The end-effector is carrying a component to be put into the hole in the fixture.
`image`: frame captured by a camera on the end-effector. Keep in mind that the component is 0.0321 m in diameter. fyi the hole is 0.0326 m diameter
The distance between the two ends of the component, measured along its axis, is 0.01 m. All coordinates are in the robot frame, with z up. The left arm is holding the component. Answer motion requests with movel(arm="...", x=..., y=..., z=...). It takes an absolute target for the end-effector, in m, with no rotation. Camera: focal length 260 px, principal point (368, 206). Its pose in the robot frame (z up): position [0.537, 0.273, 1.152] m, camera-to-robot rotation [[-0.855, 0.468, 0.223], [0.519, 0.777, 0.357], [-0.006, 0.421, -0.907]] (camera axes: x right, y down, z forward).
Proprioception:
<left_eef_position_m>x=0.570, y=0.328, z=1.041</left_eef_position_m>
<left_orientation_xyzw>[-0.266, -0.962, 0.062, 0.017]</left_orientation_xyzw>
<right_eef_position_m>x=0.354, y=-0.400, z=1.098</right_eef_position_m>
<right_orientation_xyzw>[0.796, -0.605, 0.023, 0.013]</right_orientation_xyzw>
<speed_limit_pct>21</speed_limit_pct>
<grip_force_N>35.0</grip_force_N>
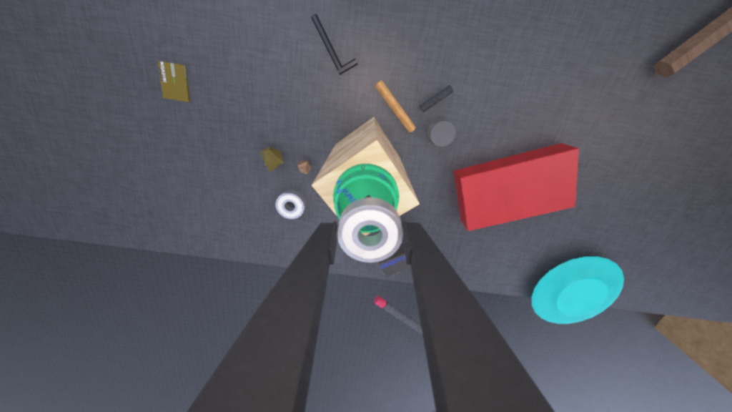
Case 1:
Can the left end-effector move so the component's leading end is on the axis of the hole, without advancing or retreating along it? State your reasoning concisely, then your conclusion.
Now at x=0.570, y=0.328, z=1.041
Move by x=0.000, y=-0.005, z=0.000
x: 0.570 + 0.000 = 0.570
y: 0.328 - 0.005 = 0.323
z: 1.041 + 0.000 = 1.041
Answer: movel(arm="left", x=0.570, y=0.323, z=1.041)
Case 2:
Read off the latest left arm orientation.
[-0.266, -0.962, 0.062, 0.017]
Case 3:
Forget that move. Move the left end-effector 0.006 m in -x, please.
movel(arm="left", x=0.564, y=0.328, z=1.041)
